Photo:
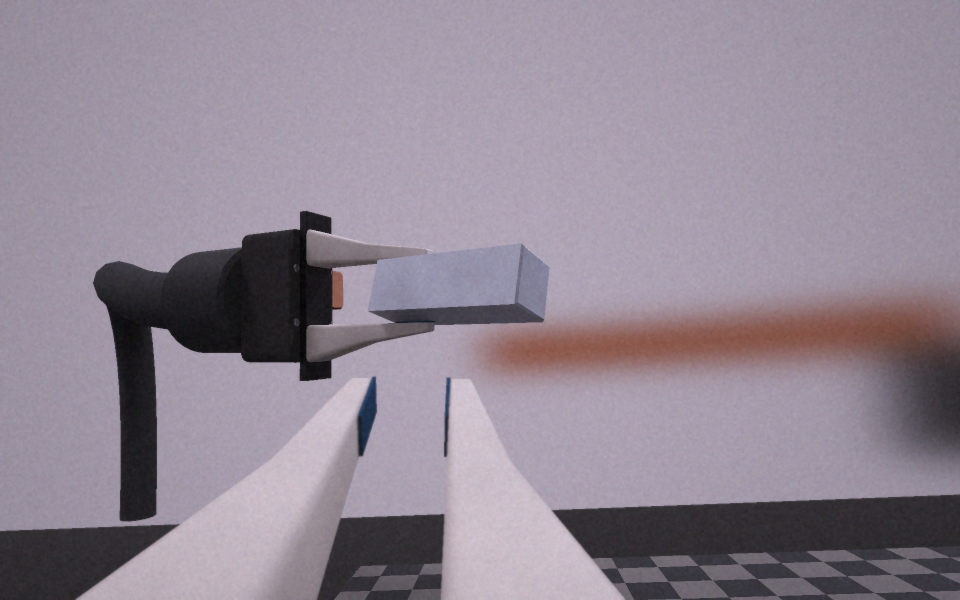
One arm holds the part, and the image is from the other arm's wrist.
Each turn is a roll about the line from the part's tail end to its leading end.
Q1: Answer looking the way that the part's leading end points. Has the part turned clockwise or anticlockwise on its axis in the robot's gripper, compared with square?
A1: Anticlockwise
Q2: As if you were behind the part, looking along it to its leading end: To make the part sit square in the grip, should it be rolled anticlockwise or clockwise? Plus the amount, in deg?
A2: 16 degrees clockwise
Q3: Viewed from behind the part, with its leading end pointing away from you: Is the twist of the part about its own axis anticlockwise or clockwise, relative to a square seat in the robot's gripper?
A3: Anticlockwise
